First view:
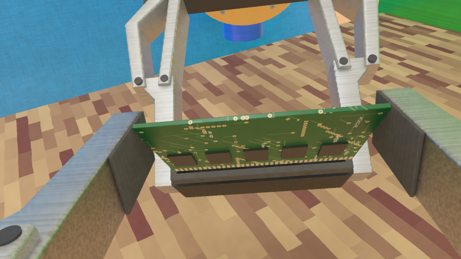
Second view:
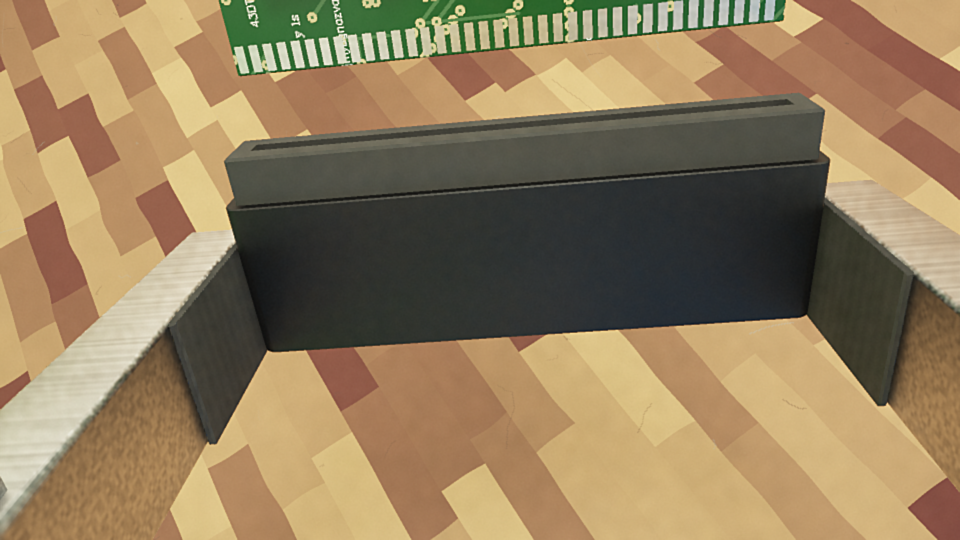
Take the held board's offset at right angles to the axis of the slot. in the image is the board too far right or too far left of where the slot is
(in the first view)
too far right
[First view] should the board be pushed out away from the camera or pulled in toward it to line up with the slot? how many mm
pushed out away from the camera, 2.7 mm
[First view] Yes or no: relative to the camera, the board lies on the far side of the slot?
No
